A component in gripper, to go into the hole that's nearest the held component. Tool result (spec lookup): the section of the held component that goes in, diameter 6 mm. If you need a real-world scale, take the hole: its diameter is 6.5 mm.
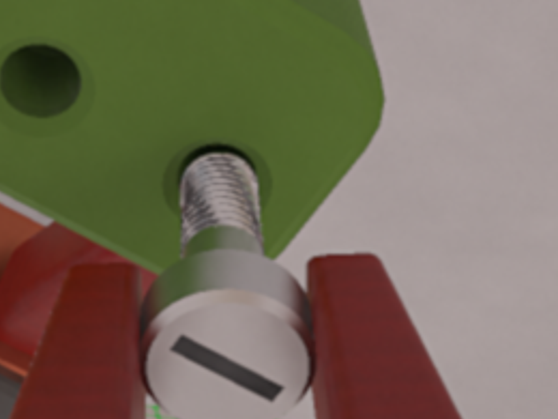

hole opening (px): [217, 185]
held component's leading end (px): [218, 184]
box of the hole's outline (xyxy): [176, 150, 257, 219]
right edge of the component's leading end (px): [256, 182]
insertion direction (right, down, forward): [0.04, -0.49, 0.87]
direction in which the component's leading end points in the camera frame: [0.04, -0.48, 0.87]
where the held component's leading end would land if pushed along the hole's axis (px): [218, 165]
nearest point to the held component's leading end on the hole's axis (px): [218, 204]

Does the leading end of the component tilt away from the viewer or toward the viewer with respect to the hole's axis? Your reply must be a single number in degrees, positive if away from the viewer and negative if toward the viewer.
0

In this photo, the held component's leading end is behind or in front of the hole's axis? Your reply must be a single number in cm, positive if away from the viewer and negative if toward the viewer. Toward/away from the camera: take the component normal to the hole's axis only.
-0.19

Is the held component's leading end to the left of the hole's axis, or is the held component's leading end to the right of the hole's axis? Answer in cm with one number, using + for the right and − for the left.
+0.01
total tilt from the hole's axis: 0 degrees
